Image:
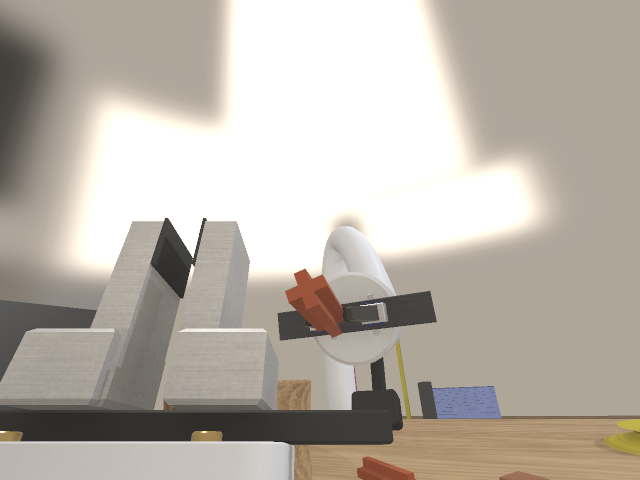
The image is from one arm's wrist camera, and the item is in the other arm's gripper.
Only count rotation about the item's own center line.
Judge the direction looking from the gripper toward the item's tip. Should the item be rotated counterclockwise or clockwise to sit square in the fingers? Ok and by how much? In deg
Counterclockwise, 18°
